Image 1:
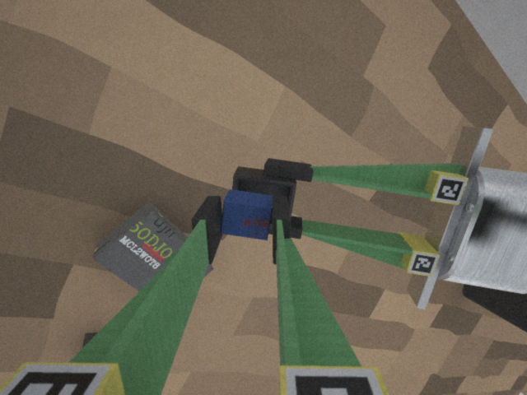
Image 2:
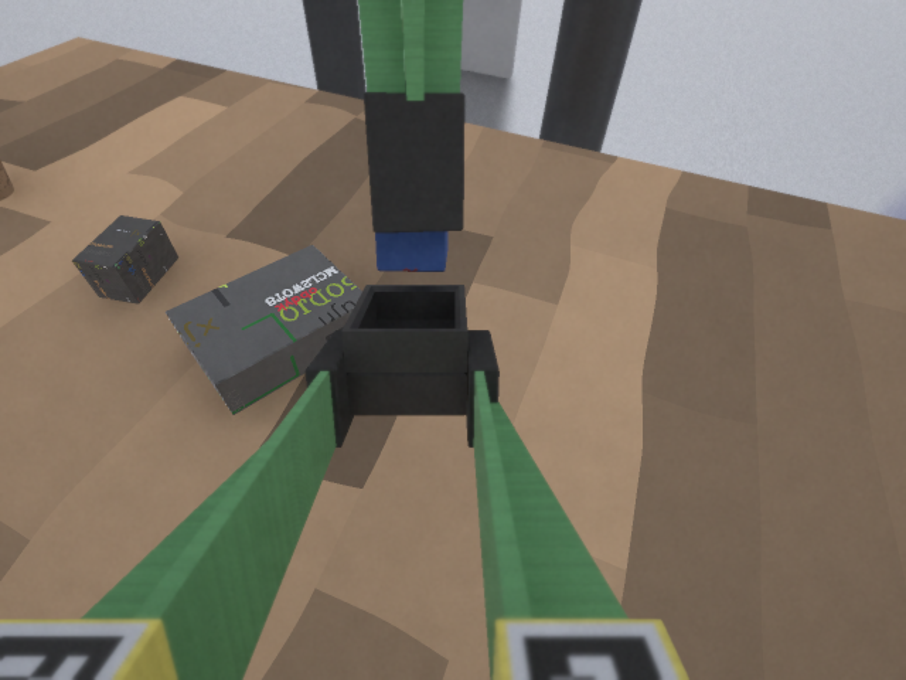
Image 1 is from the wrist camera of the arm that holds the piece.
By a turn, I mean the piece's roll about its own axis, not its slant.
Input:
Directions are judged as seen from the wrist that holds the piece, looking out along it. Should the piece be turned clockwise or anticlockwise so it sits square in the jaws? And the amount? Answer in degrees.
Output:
Anticlockwise, 9 deg
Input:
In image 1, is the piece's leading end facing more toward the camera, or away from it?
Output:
Away
